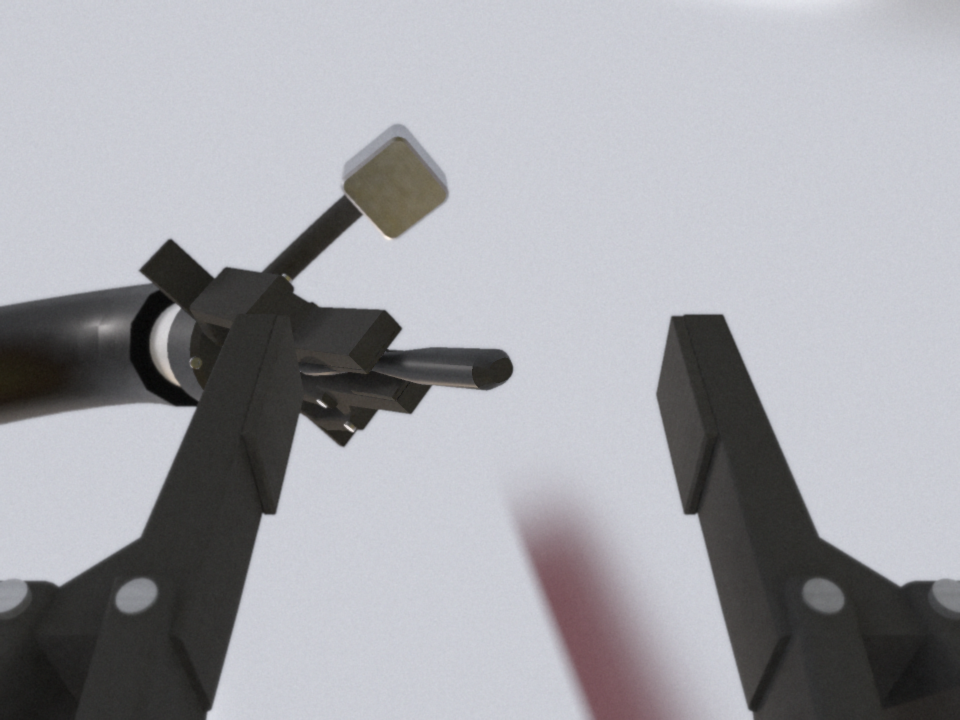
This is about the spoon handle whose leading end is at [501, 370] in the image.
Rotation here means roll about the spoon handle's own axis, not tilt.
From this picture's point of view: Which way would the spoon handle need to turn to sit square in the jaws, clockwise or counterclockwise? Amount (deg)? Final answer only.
32° counterclockwise
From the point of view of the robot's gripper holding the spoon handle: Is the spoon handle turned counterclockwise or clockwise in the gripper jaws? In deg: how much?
32° counterclockwise
